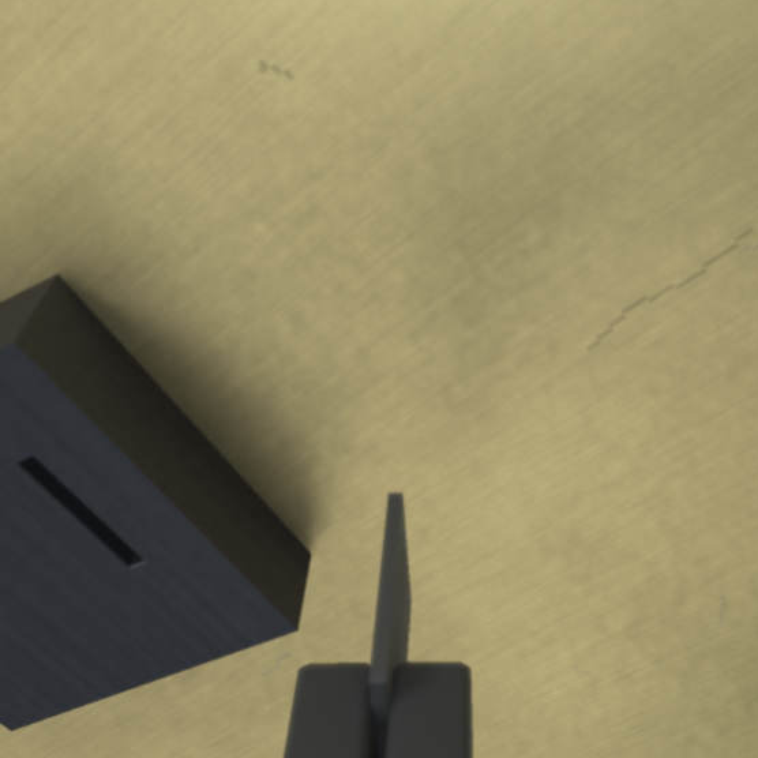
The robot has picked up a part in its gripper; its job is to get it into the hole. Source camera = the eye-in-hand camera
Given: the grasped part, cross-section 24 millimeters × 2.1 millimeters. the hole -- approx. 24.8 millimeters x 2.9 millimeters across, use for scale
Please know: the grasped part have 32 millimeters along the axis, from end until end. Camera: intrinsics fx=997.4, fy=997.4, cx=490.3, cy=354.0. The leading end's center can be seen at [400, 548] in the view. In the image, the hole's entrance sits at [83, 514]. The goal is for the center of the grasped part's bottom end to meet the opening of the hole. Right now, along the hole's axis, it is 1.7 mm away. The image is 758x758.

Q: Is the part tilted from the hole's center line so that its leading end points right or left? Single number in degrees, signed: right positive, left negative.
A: 0.1
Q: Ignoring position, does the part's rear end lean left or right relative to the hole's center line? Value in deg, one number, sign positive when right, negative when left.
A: -0.1
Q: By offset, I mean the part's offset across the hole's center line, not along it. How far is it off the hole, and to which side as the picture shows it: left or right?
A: 46.7 mm to the right
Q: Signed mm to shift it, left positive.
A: 46.7 mm
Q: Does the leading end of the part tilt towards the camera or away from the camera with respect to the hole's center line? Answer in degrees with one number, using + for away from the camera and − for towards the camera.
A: 0.1
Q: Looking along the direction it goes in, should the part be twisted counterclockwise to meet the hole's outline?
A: Yes.
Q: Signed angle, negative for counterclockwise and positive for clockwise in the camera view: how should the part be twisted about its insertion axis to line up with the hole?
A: -26.6°
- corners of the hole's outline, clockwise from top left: [17, 463], [33, 456], [144, 561], [129, 567]
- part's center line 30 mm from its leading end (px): [385, 724]
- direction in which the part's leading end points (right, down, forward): [-0.01, -0.60, 0.80]
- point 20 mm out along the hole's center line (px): [35, 623]
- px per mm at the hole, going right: 7.0
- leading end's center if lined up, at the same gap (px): [79, 523]
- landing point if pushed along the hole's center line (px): [401, 540]
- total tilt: 0.1 degrees
